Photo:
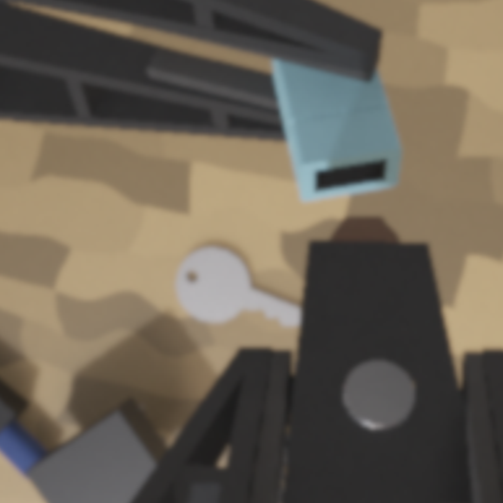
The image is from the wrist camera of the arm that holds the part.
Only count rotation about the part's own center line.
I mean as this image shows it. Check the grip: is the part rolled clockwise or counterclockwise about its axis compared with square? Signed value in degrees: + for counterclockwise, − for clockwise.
-6.7
